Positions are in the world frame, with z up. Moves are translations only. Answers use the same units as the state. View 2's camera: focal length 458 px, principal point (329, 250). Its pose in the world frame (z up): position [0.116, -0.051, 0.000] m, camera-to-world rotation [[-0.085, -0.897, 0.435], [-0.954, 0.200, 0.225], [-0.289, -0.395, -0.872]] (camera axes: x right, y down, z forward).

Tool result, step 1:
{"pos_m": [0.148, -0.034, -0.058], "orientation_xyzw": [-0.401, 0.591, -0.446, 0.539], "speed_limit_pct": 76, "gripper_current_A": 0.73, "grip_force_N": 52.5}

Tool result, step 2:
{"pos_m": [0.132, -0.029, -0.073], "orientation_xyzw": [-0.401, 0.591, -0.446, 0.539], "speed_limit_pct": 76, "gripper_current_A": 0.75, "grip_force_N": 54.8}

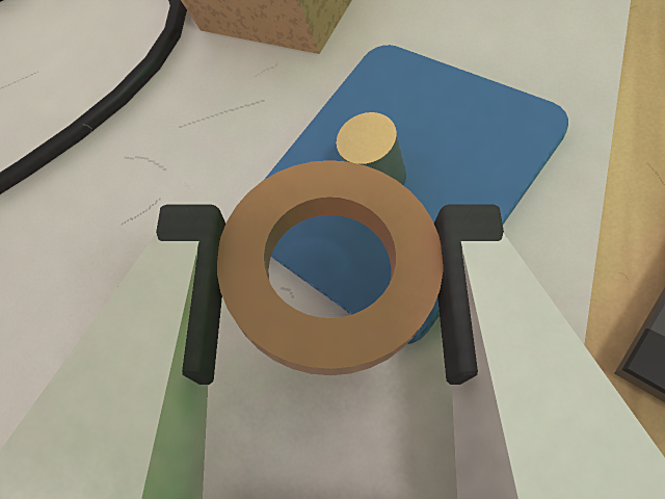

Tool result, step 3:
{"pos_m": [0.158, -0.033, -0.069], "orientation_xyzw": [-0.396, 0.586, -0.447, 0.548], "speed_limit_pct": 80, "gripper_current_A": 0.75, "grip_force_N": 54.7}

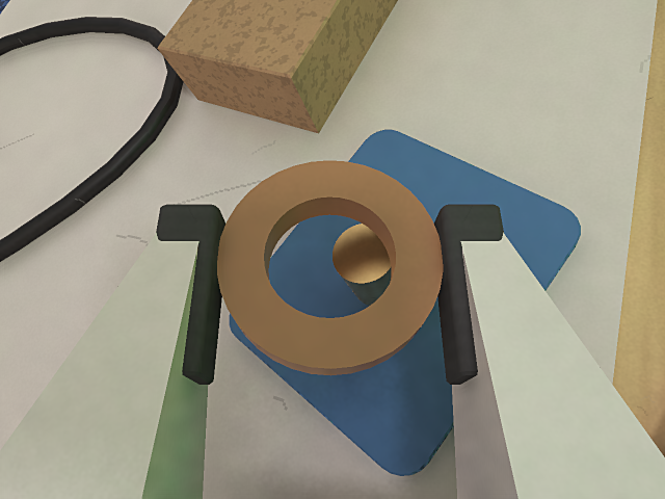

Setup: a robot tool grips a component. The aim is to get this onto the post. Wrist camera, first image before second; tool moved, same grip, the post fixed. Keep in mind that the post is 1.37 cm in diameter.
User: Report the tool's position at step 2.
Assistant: [0.132, -0.029, -0.073]
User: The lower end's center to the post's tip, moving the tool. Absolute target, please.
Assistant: [0.165, -0.037, -0.081]
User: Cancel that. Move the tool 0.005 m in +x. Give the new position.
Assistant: [0.163, -0.033, -0.069]
